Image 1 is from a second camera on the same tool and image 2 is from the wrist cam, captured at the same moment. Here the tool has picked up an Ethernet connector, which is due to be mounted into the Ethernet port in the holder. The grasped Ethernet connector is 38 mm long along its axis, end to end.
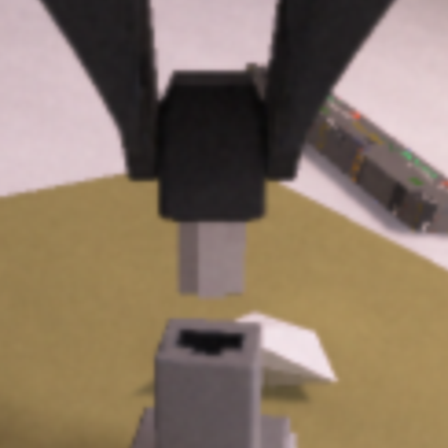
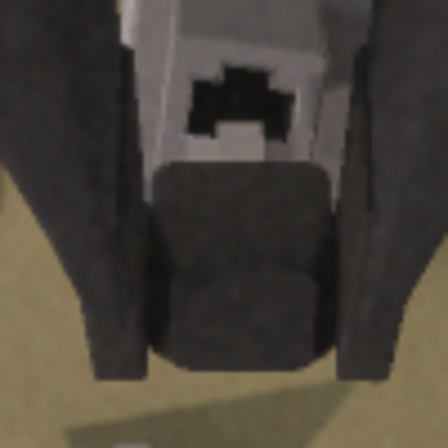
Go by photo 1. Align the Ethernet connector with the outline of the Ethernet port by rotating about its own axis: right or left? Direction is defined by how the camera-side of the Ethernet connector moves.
Left

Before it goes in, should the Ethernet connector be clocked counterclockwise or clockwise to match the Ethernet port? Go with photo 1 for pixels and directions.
clockwise

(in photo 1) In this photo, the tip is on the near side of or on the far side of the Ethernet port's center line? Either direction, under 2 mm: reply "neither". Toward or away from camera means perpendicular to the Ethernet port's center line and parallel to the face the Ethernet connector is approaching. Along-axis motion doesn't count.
Far side

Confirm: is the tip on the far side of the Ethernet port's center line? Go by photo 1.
Yes
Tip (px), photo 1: (211, 286)
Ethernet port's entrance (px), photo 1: (210, 340)
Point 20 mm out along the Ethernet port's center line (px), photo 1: (210, 236)
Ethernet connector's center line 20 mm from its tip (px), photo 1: (211, 180)
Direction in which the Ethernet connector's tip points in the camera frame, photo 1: [0.00, 0.92, 0.40]
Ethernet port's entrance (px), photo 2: (240, 113)
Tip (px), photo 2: (239, 168)
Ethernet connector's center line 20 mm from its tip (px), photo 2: (241, 242)
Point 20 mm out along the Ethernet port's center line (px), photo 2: (242, 180)
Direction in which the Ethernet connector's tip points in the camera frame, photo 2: [0.00, -0.55, 0.83]
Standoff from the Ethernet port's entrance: 9.3 mm
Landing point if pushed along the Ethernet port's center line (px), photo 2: (239, 138)
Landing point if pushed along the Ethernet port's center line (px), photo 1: (211, 332)

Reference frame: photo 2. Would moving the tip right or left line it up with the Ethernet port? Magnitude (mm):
Right, 0.3 mm
